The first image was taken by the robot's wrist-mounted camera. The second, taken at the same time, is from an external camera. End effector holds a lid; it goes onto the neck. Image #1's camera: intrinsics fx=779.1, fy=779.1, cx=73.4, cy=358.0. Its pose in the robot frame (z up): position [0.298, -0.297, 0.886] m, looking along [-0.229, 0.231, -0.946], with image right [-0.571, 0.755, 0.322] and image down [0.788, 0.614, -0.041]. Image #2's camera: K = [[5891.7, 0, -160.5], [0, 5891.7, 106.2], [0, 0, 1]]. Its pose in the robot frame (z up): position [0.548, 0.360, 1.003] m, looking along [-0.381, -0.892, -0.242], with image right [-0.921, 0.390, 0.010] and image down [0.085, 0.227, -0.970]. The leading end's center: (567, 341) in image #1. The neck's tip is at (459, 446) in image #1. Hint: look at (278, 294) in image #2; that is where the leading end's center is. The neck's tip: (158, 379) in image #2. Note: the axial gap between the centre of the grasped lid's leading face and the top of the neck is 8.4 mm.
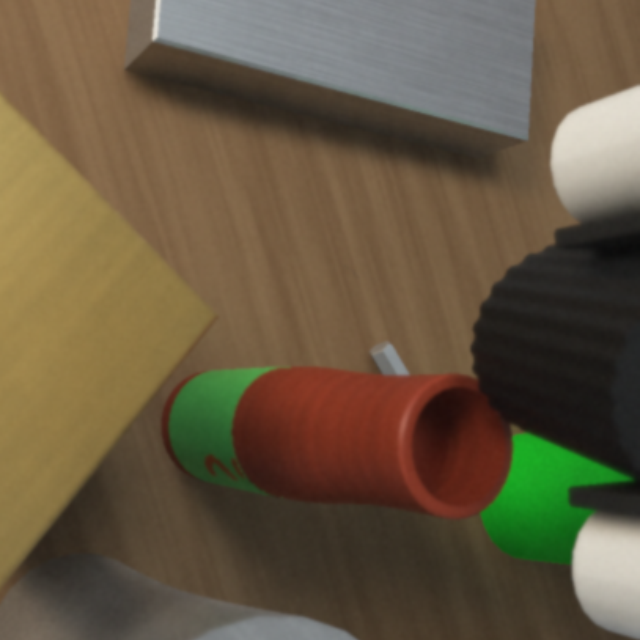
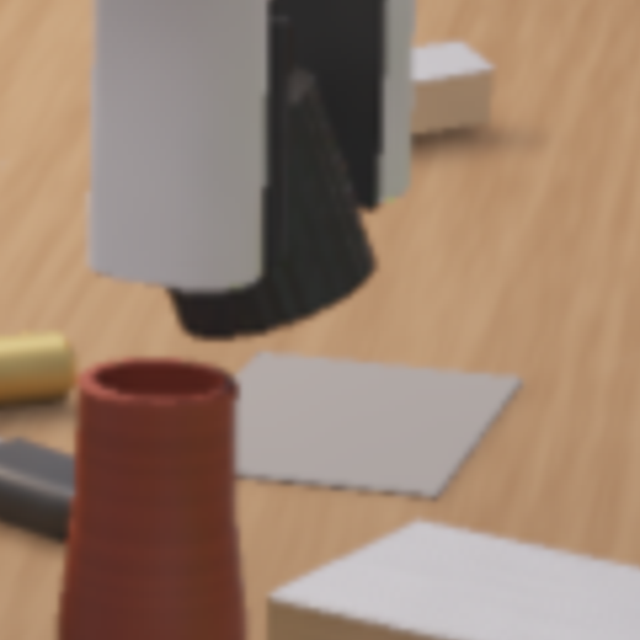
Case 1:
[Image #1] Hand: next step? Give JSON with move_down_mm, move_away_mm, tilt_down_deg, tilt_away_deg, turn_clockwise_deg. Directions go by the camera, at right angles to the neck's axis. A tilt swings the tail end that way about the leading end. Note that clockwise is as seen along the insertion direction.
{"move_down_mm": 13.3, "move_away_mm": -8.8, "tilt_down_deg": -13, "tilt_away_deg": 16, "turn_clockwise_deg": 0}
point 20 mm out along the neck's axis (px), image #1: (611, 459)
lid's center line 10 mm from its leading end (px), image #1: (627, 354)
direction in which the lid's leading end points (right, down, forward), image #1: [-0.04, -0.17, 0.98]
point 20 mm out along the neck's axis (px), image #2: (162, 212)
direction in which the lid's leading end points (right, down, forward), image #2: [0.34, 0.90, 0.28]
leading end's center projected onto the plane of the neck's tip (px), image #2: (276, 362)
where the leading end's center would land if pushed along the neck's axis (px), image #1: (509, 344)

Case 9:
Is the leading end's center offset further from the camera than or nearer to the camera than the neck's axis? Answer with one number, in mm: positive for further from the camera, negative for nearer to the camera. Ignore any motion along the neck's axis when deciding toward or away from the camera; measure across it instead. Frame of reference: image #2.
8

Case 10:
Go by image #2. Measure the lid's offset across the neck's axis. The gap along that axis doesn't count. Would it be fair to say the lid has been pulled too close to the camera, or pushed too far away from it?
pushed

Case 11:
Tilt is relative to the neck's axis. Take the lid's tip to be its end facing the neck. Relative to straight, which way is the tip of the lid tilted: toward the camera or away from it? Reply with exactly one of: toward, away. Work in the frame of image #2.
away

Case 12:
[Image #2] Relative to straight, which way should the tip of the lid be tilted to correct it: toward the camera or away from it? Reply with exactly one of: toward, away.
toward
